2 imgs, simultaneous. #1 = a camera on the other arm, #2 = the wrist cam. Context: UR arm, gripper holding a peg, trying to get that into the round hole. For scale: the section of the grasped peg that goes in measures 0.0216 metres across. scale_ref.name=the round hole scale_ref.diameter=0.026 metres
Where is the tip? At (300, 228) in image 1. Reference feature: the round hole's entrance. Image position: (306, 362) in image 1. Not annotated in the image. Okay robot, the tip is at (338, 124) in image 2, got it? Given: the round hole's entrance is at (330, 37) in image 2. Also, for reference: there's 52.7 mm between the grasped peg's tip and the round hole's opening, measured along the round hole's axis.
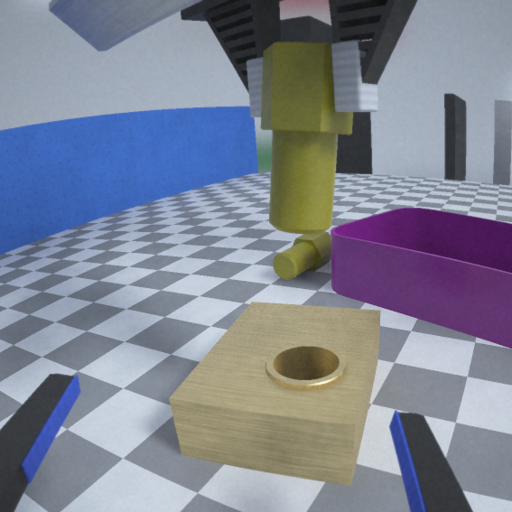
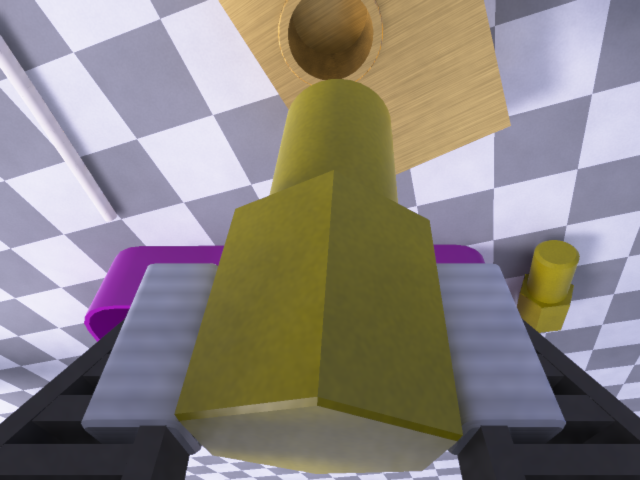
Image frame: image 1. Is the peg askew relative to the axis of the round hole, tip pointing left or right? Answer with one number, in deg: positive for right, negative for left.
-5.9
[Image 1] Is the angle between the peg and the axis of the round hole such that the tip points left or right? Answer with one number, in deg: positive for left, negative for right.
5.9
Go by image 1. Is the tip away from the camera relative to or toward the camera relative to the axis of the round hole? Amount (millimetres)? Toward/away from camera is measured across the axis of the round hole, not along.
away, 1 mm
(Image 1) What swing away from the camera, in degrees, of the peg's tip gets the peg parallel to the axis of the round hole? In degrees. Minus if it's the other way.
1.0
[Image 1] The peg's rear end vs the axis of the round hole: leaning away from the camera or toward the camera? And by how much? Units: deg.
away, 1.0°
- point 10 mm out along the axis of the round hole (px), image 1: (305, 339)
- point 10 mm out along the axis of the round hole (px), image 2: (331, 49)
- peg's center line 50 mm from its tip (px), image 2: (323, 349)
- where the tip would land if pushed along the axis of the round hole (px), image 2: (333, 39)
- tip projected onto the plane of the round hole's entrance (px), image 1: (305, 360)
